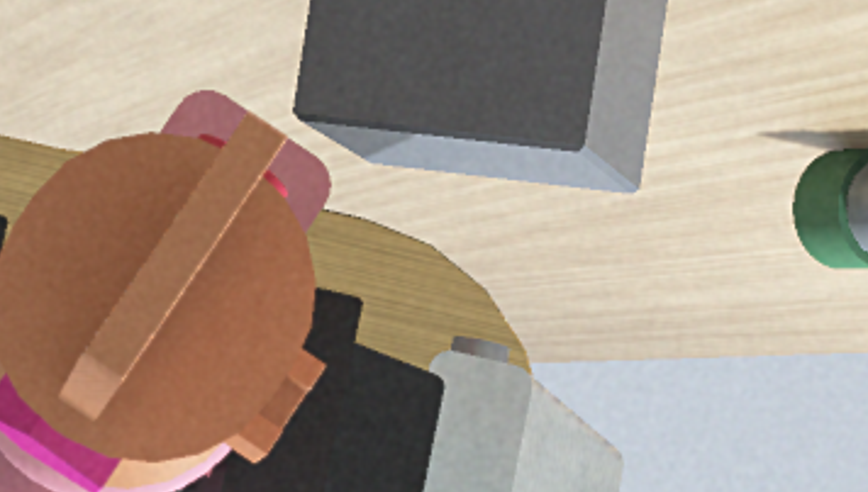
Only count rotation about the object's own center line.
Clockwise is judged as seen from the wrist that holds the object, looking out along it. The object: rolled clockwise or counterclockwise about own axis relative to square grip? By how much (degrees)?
22° counterclockwise
